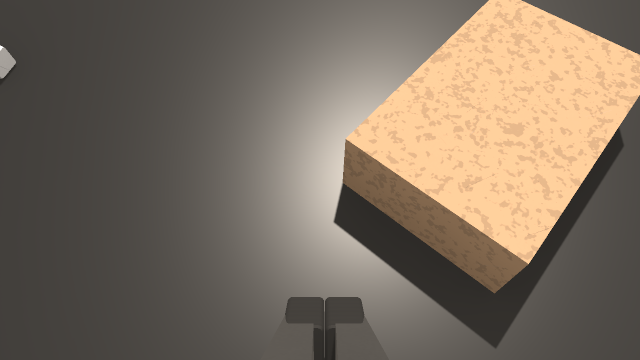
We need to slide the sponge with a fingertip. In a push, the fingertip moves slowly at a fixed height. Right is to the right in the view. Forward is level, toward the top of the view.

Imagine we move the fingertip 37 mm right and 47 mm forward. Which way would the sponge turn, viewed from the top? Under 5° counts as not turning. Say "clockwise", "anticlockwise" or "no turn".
no turn

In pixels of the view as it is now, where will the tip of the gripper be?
[438, 180]

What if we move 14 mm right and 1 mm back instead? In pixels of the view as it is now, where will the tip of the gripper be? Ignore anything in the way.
[376, 331]

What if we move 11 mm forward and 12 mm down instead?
[324, 301]
